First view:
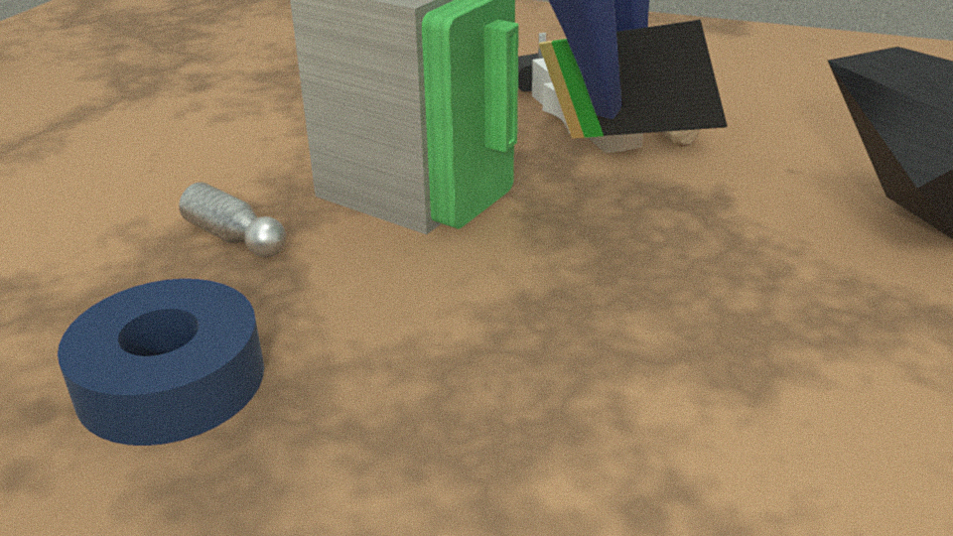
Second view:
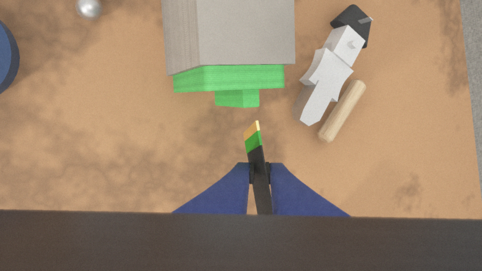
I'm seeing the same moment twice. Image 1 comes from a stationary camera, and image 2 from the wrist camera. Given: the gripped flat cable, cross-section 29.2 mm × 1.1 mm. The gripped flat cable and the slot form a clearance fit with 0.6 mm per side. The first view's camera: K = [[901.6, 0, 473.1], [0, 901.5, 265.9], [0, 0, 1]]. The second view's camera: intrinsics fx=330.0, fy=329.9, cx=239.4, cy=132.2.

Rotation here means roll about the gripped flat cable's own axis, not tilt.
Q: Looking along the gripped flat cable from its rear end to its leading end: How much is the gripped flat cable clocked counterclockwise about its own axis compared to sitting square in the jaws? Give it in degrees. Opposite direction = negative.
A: -12.9

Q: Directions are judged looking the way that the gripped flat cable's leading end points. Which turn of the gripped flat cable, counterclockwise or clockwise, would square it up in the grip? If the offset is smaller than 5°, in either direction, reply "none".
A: Counterclockwise

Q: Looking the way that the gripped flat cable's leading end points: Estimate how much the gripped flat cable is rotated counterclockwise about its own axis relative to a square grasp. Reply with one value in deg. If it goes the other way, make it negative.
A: -12.9
